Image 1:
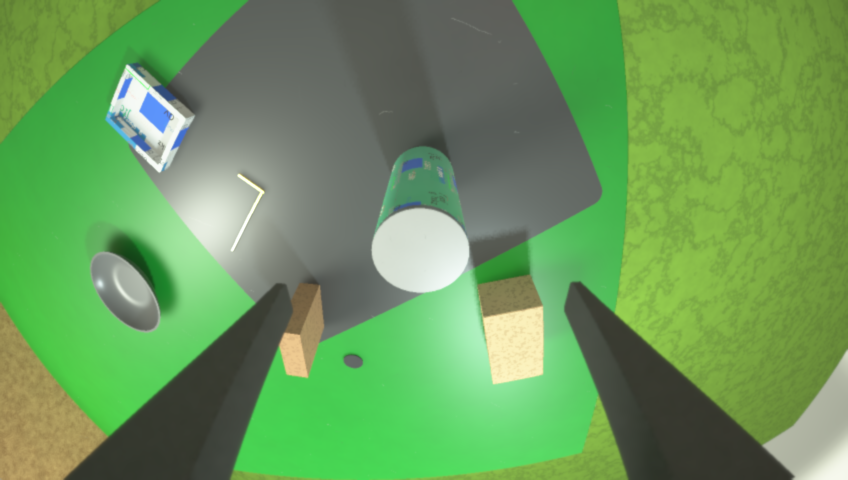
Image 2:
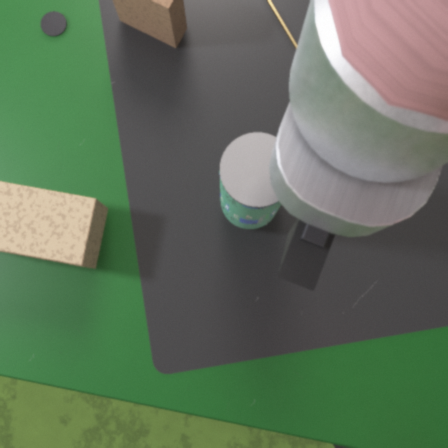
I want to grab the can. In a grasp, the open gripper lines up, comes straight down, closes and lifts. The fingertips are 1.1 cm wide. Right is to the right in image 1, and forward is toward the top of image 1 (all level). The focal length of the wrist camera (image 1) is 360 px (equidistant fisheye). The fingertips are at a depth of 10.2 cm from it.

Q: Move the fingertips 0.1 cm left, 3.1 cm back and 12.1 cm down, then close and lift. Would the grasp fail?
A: No.
